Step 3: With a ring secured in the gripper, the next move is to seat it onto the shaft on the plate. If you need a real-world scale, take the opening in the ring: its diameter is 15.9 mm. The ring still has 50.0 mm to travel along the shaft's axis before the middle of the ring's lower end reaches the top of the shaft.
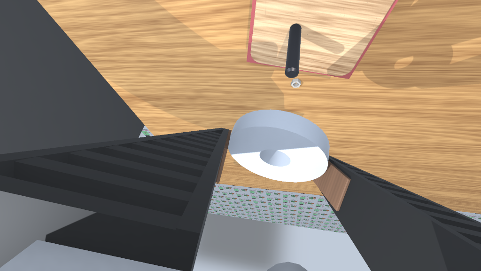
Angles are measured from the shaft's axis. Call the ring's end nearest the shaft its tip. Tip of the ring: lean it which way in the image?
Left
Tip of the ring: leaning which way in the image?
Right
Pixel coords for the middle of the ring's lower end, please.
(278, 142)
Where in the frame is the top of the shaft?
(291, 74)
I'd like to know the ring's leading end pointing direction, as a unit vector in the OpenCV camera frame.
[0.29, -0.79, 0.54]
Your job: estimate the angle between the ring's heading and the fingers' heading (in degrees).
46 degrees
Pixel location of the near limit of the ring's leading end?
(281, 110)
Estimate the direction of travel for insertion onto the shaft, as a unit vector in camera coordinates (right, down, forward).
[0.18, -0.83, 0.53]
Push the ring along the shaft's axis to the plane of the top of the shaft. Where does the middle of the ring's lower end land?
(285, 76)
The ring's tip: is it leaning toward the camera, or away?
away
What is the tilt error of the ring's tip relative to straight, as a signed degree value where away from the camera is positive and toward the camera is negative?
+3°
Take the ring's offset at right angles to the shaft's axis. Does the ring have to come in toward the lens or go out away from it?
in
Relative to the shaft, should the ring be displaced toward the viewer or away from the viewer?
Toward the viewer
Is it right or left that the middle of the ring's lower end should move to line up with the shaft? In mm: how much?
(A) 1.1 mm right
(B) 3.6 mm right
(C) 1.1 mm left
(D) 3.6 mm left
B
